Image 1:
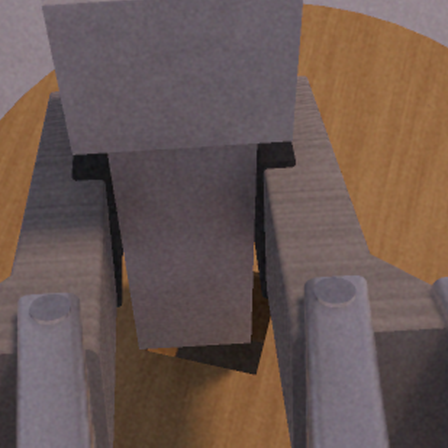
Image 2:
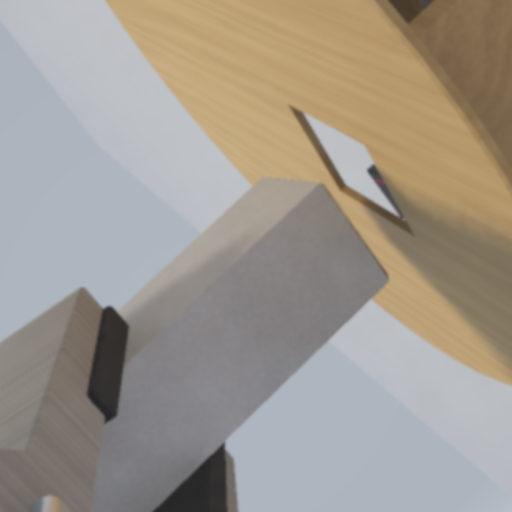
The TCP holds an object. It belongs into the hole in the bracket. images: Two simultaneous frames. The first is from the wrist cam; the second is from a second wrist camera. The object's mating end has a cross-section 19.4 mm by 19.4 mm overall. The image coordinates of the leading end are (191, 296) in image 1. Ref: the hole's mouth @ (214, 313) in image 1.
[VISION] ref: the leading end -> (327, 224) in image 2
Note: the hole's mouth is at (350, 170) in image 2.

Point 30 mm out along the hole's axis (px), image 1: (205, 223)
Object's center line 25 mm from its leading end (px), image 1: (187, 231)
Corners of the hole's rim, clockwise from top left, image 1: (175, 255), (280, 276), (256, 375), (145, 350)
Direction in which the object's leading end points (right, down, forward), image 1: [0.06, 0.57, 0.82]
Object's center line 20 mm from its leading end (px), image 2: (236, 310)
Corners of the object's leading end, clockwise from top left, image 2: (271, 177), (323, 183), (387, 273), (331, 259)
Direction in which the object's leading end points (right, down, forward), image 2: [0.72, -0.68, 0.15]
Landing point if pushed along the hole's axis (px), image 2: (366, 188)
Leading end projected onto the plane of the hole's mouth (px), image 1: (194, 319)

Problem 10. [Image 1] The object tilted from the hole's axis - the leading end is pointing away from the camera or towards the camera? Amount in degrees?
6 degrees away

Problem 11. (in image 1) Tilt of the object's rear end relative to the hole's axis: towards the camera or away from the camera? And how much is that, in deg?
6 degrees towards

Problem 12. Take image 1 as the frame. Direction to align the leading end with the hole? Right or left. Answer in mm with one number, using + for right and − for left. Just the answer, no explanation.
3.7

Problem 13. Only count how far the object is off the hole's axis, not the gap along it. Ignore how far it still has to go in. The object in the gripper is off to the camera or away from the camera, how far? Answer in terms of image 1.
To the camera, 0.9 mm.

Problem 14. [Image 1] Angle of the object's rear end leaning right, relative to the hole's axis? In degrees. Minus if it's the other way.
2

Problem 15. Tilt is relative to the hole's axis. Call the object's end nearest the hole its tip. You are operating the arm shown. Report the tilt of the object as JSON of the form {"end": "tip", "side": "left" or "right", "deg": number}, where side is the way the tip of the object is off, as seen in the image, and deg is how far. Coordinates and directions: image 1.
{"end": "tip", "side": "left", "deg": 2}

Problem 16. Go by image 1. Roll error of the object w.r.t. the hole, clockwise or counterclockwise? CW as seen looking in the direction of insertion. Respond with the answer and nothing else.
Counterclockwise

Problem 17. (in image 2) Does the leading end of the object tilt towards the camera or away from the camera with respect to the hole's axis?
Away
